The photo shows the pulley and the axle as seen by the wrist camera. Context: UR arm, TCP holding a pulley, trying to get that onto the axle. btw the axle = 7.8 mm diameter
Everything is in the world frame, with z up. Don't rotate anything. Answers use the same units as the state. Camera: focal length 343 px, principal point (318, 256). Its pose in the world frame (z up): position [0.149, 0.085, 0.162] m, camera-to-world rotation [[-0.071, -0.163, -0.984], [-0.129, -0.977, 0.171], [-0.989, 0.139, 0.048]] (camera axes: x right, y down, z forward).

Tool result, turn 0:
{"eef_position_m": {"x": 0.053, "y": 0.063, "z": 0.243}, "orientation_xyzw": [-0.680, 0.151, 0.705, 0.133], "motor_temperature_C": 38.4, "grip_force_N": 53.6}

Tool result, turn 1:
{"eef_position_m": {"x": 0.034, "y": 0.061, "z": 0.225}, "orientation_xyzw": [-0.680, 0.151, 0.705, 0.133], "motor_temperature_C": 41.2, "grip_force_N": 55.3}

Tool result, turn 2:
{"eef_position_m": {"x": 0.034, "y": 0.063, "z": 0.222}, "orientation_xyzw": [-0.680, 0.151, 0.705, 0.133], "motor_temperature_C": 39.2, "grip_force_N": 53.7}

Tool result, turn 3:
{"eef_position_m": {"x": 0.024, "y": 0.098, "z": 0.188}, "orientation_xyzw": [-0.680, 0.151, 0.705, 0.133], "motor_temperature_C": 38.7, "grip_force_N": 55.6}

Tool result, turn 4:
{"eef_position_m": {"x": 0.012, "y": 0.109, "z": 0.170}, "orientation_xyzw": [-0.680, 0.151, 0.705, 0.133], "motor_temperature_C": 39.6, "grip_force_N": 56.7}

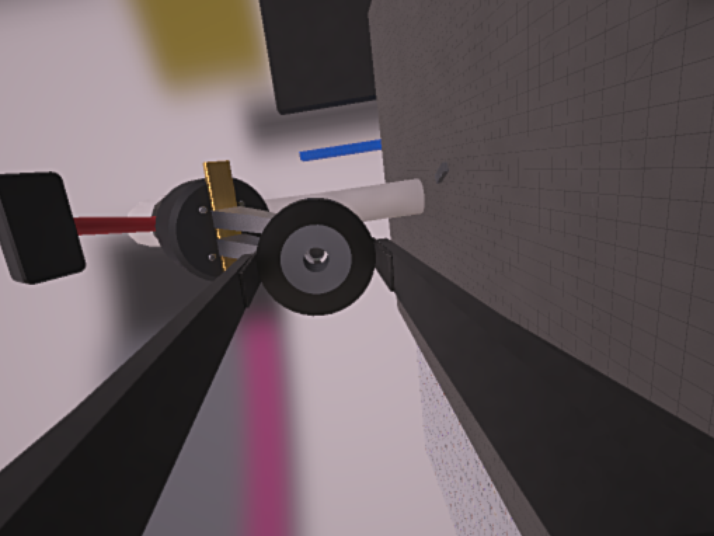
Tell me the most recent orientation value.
[-0.680, 0.151, 0.705, 0.133]
